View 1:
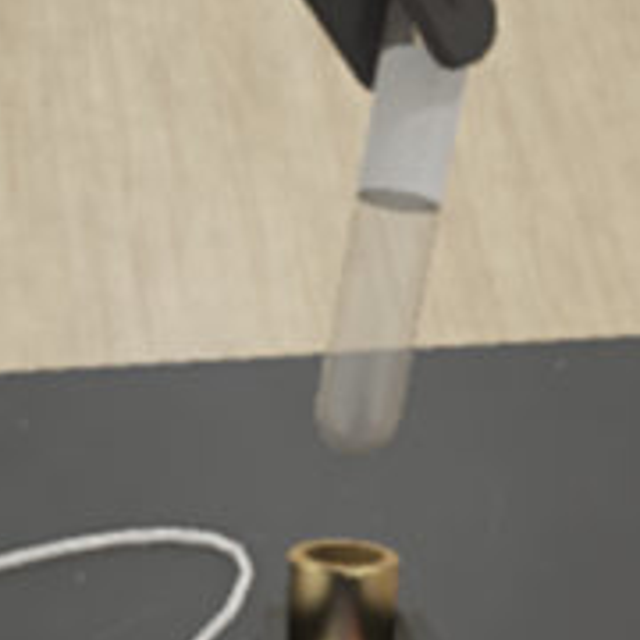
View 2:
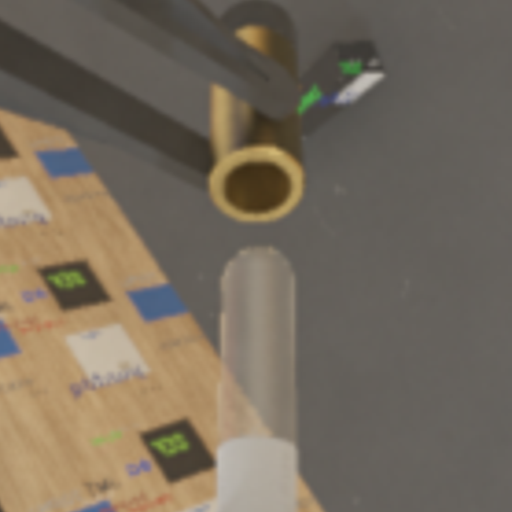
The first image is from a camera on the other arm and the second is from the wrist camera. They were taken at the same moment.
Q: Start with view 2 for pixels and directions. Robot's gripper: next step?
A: Tilt the gripped tube's tail end 9.4° nearer to the camera, pivoting on its leading end. Then guide it straight in.
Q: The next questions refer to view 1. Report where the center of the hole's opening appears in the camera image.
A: [343, 554]
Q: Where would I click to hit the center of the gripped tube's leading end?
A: [349, 453]
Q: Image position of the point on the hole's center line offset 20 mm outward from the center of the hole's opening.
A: [350, 433]
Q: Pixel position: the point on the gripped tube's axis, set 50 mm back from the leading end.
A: [412, 125]
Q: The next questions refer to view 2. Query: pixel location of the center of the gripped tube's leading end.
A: [259, 253]
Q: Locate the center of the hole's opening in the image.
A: [257, 188]
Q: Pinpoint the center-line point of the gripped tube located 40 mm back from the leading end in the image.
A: [256, 457]
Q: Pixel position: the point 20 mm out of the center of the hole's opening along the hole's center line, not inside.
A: [258, 266]
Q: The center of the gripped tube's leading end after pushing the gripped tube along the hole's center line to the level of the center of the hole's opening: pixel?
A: [257, 188]
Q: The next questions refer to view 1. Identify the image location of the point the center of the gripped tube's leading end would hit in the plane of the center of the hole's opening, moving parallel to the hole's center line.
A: [344, 554]
